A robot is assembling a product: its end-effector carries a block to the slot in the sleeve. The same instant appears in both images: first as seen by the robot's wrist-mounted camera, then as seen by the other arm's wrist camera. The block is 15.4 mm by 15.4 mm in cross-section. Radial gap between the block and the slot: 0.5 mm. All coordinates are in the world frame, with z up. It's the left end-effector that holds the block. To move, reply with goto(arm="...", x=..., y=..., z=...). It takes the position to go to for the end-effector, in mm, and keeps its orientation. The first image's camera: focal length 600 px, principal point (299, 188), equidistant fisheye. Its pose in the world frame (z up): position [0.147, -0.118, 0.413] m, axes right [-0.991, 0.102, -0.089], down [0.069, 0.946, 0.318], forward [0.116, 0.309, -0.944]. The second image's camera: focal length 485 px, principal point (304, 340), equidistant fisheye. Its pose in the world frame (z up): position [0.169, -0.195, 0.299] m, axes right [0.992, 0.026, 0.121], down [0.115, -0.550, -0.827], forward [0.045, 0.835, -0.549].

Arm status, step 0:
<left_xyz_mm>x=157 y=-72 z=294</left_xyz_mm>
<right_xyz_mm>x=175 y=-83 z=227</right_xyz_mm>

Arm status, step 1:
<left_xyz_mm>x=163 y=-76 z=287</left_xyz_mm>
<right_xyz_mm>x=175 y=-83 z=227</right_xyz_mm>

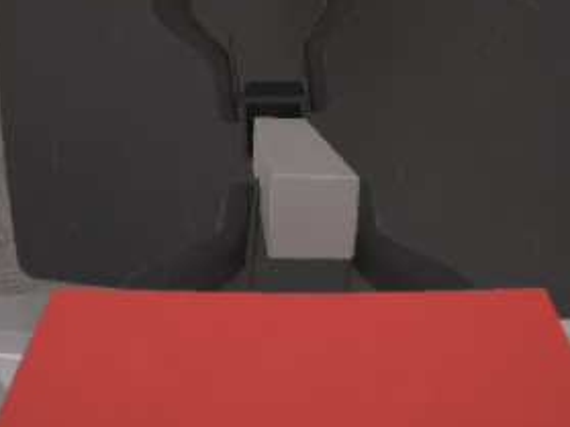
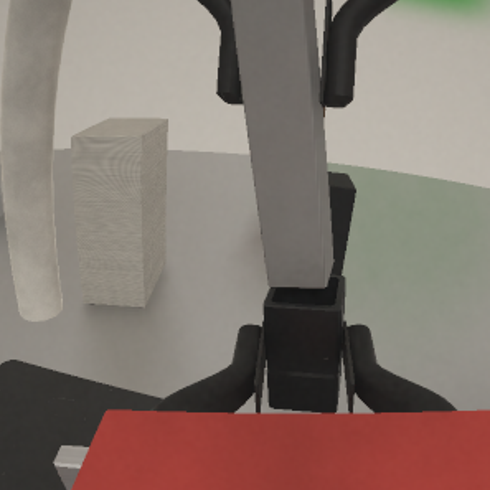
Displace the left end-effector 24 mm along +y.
goto(arm="left", x=163, y=-52, z=287)
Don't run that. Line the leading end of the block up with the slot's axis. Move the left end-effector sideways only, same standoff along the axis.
goto(arm="left", x=164, y=-80, z=287)
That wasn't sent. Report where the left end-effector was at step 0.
x=157 y=-72 z=294
